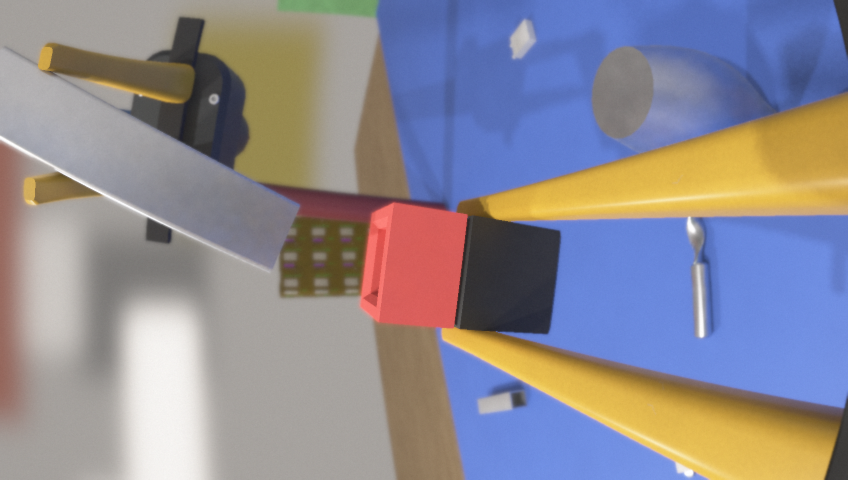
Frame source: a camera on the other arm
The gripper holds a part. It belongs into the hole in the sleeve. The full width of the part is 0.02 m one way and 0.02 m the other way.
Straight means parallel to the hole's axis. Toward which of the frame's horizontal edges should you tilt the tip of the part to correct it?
Toward the top edge
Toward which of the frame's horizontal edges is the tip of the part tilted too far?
Toward the bottom edge
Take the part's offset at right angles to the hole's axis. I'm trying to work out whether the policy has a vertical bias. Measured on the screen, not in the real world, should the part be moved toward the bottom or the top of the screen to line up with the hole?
Bottom
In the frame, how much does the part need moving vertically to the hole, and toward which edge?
3.2 mm, toward the bottom edge
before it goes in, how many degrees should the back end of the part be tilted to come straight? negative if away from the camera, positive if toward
-20°
